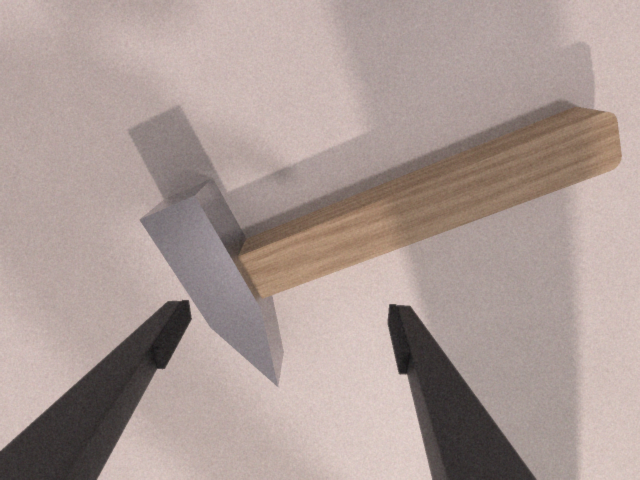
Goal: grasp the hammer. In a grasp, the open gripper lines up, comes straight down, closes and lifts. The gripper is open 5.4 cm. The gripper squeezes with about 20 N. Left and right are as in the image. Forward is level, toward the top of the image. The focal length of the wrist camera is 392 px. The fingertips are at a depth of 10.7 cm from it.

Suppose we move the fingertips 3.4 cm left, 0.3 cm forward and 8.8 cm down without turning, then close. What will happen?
A finger hits the hammer on the way in.

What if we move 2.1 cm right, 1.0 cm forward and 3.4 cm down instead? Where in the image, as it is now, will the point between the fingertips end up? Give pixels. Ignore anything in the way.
(357, 228)

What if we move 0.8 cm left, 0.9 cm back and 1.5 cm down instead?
(270, 307)
